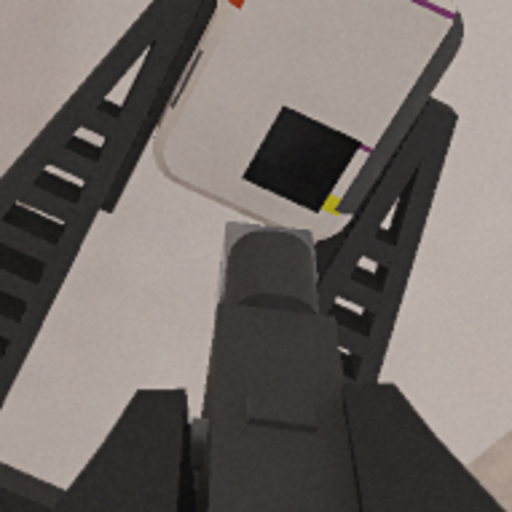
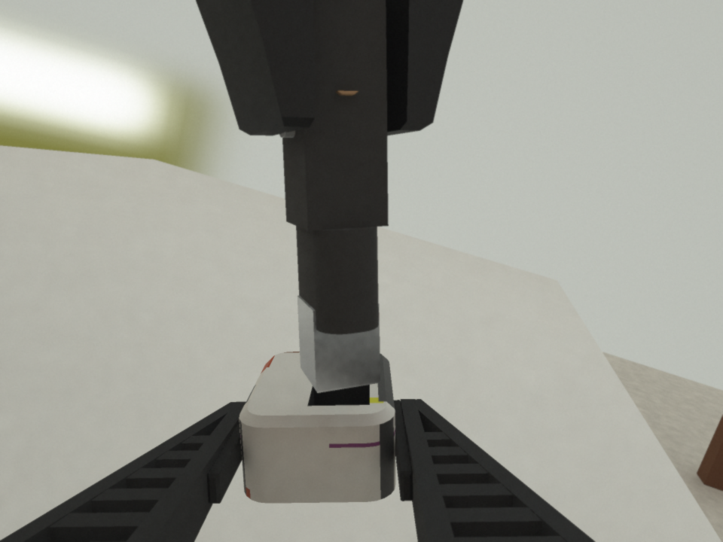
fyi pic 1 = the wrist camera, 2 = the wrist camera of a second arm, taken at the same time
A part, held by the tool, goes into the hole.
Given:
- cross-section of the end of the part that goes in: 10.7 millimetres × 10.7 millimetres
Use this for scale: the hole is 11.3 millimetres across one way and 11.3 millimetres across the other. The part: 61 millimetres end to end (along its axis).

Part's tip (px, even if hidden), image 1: [262, 260]
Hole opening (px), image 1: [301, 160]
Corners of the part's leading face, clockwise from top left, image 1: [228, 221], [309, 230], [296, 299], [218, 290]
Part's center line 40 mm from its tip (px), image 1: [267, 447]
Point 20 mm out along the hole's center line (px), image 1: [308, 227]
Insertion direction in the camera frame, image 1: [0.14, -0.48, 0.86]
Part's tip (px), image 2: [339, 376]
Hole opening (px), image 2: [340, 392]
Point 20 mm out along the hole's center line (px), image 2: [337, 290]
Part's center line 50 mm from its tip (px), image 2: [329, 62]
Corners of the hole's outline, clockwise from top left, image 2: [313, 381], [369, 380], [369, 405], [307, 406]
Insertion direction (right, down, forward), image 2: [0.02, 0.98, 0.19]
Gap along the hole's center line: 7.9 mm
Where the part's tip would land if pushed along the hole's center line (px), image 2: [340, 420]
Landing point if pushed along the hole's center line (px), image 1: [262, 234]
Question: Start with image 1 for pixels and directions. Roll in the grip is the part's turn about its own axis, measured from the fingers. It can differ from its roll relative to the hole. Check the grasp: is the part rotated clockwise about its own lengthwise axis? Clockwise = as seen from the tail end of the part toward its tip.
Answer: Yes
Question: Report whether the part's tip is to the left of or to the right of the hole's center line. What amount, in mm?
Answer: Left, 5.6 mm
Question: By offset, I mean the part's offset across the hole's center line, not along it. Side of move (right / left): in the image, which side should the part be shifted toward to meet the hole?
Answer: Right
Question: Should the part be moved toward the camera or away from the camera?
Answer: toward the camera
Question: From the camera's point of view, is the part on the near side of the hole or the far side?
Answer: The far side.
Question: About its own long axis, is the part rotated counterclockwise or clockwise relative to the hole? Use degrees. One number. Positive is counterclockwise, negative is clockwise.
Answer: +20
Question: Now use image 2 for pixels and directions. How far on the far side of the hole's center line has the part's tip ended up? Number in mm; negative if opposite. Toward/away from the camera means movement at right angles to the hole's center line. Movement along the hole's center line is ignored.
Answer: -11.6
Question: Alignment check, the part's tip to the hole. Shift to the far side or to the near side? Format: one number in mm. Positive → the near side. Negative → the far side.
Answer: -11.6
